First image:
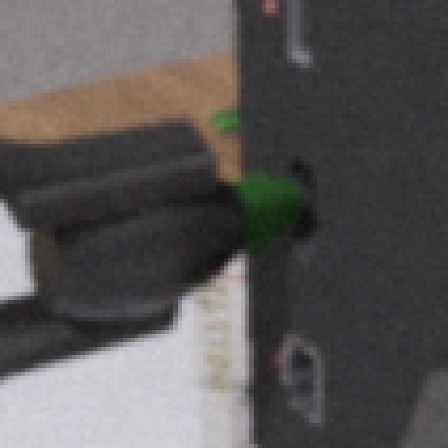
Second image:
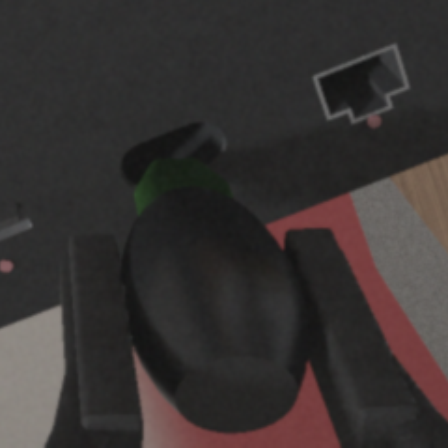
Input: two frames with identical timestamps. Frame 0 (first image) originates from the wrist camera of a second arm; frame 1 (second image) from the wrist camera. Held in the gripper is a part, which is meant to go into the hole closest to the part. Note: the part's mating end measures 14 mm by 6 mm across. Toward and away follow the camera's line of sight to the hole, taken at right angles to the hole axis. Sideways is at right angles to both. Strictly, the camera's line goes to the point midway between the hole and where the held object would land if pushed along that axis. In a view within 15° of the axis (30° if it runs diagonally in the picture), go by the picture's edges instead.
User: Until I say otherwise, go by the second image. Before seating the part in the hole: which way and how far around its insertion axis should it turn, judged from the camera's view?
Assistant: counterclockwise 20°
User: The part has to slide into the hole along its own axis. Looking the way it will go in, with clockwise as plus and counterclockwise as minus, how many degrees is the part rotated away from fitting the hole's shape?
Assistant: +20°
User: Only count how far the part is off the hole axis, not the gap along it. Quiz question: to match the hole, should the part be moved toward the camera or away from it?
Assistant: Toward it
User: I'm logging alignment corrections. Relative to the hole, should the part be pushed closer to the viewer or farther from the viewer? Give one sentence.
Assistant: It should be pushed closer to the viewer.
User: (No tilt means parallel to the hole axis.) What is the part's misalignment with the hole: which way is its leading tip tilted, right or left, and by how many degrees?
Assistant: Right, 4 degrees
